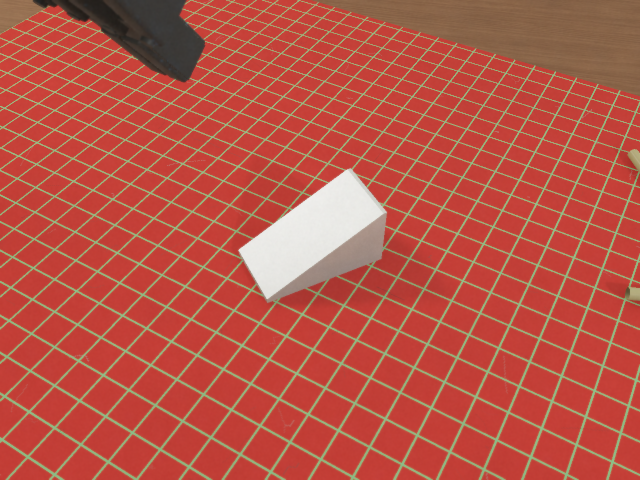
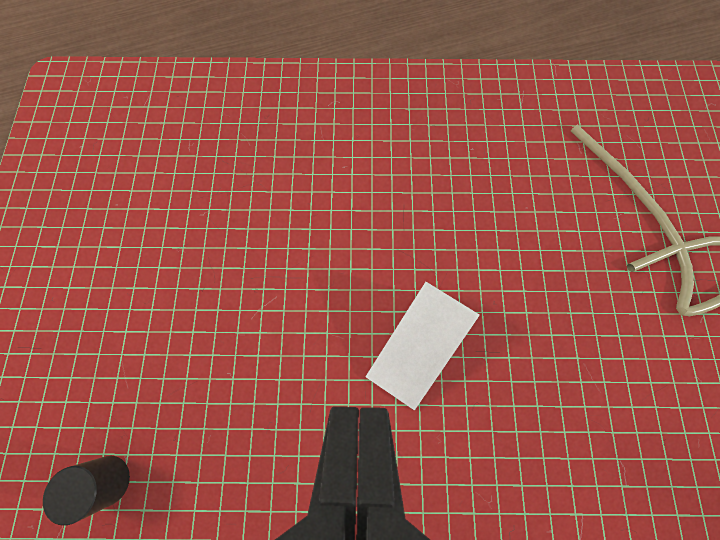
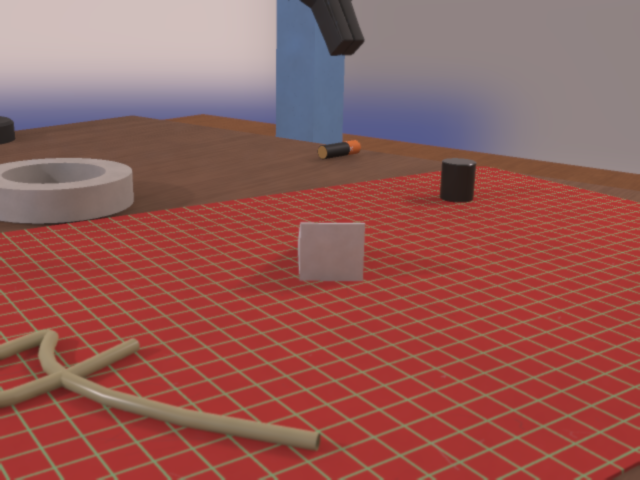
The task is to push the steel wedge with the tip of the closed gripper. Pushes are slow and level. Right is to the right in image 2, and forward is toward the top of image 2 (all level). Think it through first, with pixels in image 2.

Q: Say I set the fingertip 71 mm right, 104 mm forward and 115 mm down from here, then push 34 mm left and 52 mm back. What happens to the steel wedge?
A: Center of mass: (425, 335)
Path: (463, 245) to (417, 321)
Looking along the push, its line passes 9 mm right of the center of mass.
Pushing on the right turns it counterclockwise.
Answer: It slides, and turns counterclockwise by about 30° (seen from above).
